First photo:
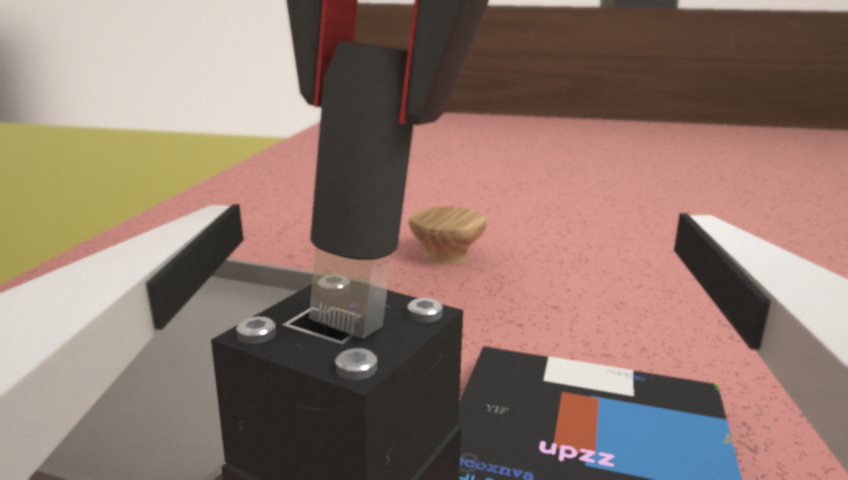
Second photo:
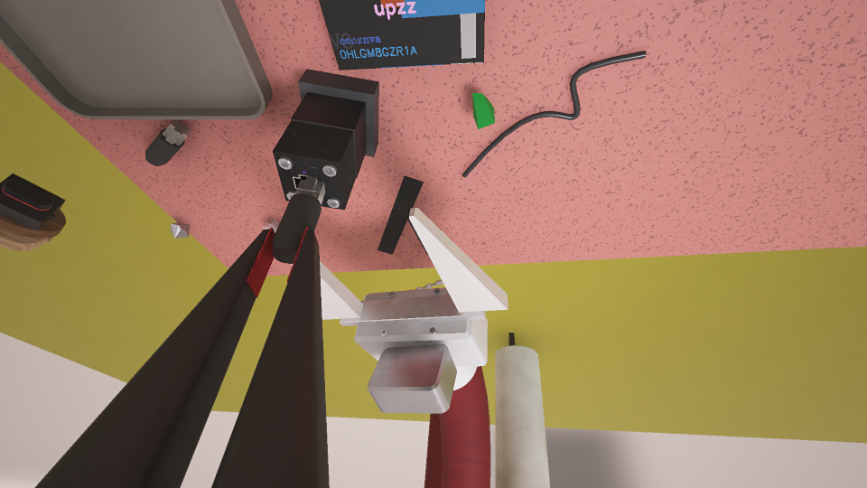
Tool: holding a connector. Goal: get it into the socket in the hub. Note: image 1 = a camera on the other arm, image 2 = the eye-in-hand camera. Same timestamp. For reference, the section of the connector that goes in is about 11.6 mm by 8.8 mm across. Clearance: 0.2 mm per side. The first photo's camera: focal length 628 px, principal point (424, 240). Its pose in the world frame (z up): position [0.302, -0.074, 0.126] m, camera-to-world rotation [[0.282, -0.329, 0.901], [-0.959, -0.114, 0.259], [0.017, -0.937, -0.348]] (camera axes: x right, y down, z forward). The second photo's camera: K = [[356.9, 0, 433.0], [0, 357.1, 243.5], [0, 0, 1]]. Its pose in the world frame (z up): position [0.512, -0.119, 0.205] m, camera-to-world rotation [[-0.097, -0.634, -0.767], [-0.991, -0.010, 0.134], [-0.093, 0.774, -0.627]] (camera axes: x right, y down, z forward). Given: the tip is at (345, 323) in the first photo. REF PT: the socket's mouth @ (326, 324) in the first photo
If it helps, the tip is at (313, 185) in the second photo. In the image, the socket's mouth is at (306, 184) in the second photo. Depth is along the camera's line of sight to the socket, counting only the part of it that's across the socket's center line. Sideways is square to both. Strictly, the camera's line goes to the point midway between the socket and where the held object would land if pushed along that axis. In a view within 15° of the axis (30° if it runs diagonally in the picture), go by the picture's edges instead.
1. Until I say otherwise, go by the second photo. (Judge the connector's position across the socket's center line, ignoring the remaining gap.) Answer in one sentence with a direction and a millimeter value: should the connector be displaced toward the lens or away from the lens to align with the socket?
It should be displaced 2 mm away from the lens.
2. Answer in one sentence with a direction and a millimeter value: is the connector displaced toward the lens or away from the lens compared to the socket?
It is displaced 2 mm toward the lens.
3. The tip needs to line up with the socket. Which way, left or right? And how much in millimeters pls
left, 3 mm
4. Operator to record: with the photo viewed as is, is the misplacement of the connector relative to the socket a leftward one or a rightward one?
Rightward
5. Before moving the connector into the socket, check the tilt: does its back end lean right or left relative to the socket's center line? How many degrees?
right, 2 deg
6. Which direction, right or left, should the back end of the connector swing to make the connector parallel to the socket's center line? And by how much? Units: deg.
left, 2 deg
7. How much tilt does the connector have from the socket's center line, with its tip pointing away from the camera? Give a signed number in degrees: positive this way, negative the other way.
7
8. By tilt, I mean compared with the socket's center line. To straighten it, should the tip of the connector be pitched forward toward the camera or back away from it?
The tip should be pitched forward toward the camera.
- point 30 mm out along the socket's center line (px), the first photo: (319, 164)
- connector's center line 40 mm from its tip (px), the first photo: (369, 100)
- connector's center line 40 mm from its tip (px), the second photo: (292, 241)
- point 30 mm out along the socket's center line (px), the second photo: (286, 227)
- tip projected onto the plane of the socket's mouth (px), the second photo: (313, 184)
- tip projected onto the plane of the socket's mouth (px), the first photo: (345, 327)
